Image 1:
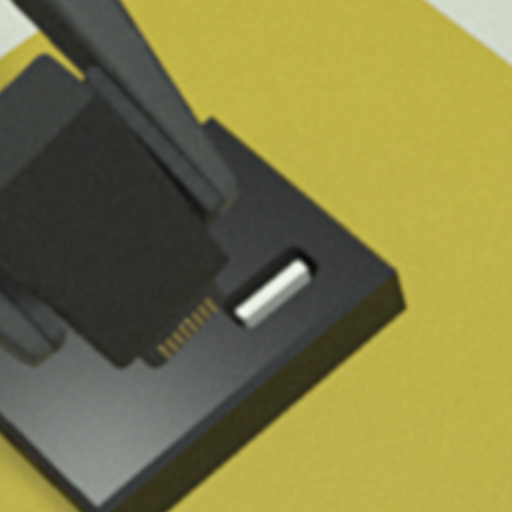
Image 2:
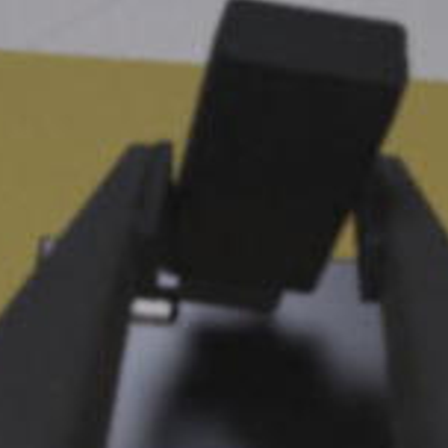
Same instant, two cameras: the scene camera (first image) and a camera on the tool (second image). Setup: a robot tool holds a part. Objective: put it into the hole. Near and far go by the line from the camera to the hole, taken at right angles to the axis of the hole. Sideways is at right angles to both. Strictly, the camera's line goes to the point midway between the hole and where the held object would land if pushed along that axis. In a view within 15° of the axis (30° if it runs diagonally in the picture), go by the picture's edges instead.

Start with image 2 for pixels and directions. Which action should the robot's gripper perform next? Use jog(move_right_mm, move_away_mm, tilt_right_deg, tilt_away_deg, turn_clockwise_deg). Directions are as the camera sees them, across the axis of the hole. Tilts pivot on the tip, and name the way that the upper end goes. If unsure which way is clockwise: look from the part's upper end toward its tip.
jog(-13.1, 2.5, -10, -1, 2)
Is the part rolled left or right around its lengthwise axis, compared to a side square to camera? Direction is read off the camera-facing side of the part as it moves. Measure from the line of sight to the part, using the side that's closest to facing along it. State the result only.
Right
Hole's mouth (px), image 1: (270, 286)
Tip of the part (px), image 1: (179, 322)
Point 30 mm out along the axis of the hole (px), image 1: (216, 148)
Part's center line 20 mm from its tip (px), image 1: (118, 256)
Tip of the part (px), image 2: (227, 289)
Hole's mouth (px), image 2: (128, 303)
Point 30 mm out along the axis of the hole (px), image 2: (112, 180)
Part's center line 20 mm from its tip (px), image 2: (258, 204)
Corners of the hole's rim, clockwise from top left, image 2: (80, 278), (182, 286), (177, 328), (73, 320)
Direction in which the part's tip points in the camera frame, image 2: [-0.19, 0.62, 0.76]
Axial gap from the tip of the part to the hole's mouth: 6.4 mm
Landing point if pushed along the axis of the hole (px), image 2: (227, 312)
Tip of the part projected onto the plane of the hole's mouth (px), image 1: (191, 348)
